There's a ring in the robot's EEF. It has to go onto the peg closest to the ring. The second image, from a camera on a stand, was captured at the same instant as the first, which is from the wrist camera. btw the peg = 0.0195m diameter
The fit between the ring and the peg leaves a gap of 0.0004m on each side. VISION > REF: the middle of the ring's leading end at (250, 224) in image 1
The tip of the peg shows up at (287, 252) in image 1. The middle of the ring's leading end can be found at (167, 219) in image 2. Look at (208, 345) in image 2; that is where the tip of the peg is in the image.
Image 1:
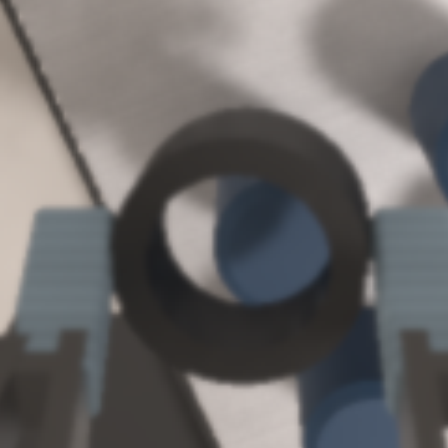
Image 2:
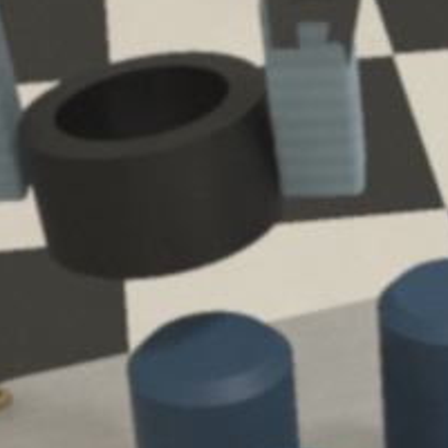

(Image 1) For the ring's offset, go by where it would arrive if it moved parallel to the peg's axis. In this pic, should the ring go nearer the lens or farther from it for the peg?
Farther
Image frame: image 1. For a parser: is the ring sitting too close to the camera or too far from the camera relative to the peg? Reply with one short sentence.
It is too close to the camera.
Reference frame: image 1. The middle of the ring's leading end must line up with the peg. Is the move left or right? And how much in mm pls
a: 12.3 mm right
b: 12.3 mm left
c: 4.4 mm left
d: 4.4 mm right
d
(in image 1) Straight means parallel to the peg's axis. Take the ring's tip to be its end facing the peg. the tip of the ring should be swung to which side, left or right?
left
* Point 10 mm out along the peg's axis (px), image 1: (289, 277)
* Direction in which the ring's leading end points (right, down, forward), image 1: [0.10, -0.33, 0.94]
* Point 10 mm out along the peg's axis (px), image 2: (201, 270)
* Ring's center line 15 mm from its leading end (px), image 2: (142, 103)
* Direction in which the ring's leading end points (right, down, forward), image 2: [0.15, 0.90, 0.40]
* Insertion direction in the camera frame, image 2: [0.05, 0.91, 0.41]
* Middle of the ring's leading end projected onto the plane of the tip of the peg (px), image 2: (176, 311)
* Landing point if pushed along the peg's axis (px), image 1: (250, 195)
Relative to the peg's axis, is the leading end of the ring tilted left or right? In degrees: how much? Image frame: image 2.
Right, 6 deg
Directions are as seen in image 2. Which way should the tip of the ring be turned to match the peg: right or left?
Left
